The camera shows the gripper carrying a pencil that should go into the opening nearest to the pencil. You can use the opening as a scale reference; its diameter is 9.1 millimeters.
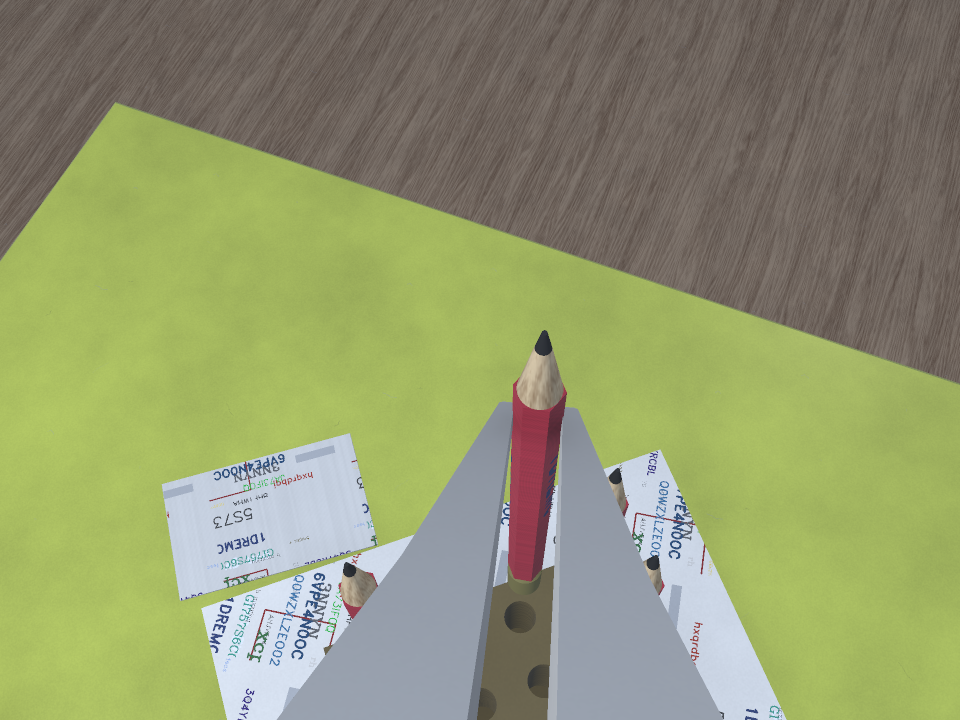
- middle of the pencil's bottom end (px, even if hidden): (523, 579)
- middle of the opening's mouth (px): (520, 617)
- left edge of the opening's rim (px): (504, 617)
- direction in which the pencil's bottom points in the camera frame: [0.02, 0.45, 0.89]
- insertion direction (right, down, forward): [0.02, 0.45, 0.89]
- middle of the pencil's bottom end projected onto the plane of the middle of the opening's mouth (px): (521, 604)
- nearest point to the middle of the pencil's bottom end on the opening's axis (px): (522, 593)
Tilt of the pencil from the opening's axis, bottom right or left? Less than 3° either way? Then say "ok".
ok
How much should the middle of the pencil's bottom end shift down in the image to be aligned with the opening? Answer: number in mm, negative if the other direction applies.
+4
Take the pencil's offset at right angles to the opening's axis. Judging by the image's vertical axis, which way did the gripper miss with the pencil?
Up
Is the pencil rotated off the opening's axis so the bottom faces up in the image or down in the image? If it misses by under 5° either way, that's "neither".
neither
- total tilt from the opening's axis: 0°
